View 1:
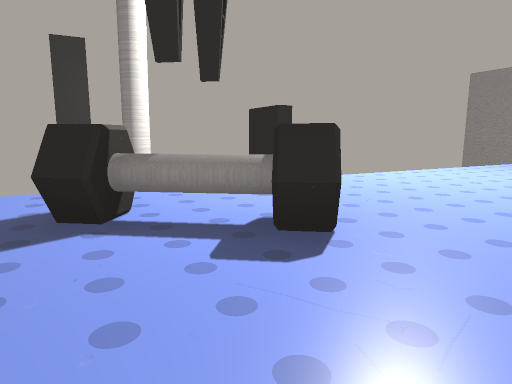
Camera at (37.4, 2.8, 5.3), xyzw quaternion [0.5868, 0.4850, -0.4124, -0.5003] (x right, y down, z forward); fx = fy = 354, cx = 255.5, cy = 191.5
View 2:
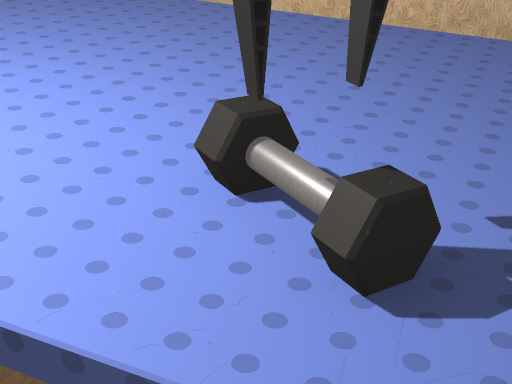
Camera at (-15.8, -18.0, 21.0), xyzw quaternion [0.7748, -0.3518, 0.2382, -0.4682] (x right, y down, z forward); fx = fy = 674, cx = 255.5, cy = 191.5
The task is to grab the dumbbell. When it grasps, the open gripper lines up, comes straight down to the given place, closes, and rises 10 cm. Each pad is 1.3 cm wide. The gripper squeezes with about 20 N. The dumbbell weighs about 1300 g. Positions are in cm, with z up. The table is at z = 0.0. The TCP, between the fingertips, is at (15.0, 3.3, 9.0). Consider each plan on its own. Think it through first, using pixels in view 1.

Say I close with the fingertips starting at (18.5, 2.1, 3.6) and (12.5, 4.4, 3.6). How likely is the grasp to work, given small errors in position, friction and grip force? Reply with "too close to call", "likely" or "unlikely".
Open fingertips: (172, 168) and (210, 159)
Their height above the table: 3.6 cm
Way in: clear.
The fingers overlap it by 0.6 cm from their tips.
They meet a corner or a slope.
That's too steep for friction to hold.
Answer: unlikely

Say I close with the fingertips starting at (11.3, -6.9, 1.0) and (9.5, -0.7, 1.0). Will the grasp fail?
Open fingertips: (43, 198) and (141, 192)
Their height above the table: 1.0 cm
Way in: clear.
The fingers overlap it by 4.5 cm from their tips.
They meet a corner or a slope.
That's too steep for friction to hold.
Answer: Yes
